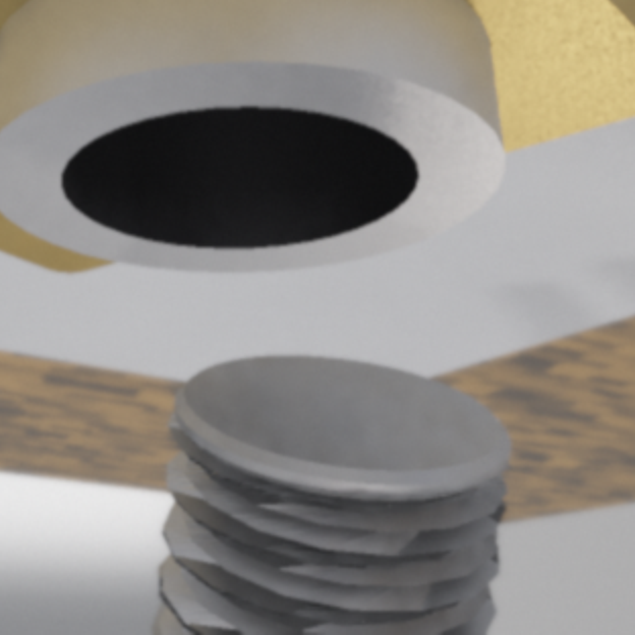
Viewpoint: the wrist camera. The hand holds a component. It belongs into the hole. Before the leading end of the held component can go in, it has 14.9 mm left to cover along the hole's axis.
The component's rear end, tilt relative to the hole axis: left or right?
Left

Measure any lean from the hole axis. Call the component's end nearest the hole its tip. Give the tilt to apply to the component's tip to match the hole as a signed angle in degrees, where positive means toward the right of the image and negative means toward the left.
-7.3°

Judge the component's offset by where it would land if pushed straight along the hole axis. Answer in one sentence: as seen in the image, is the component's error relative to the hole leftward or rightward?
Its error is rightward.

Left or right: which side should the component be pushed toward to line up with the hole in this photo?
left

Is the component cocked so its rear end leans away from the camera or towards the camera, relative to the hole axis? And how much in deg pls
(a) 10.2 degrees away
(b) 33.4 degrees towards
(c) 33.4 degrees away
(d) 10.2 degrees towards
c

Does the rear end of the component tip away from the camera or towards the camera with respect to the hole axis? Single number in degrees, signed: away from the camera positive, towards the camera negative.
33.4

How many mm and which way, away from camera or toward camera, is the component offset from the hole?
7.8 mm away from the camera.
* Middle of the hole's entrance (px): [237, 187]
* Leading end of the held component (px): [339, 405]
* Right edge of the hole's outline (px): [418, 180]
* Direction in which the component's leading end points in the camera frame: [0.07, -0.99, -0.16]
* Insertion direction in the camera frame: [0.02, -0.91, 0.42]
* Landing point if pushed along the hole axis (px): [328, 222]
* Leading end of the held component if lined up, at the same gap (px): [242, 380]
